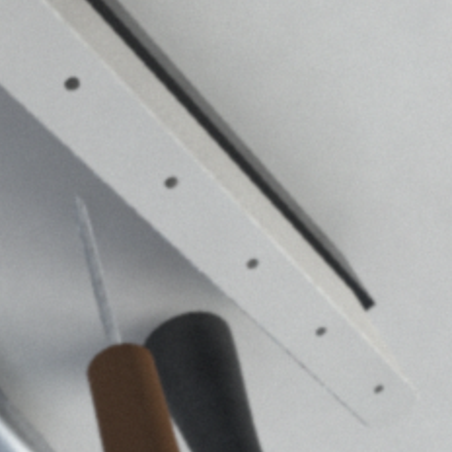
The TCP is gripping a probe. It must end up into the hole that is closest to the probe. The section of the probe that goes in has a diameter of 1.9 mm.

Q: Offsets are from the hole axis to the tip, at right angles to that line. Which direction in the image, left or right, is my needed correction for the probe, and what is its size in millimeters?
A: Right, 5.3 mm
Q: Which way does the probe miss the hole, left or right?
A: left
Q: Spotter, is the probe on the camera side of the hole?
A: No
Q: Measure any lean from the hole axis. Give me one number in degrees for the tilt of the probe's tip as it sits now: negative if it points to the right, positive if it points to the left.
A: -2°
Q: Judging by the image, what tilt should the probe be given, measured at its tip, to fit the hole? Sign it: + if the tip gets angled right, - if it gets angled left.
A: -2°
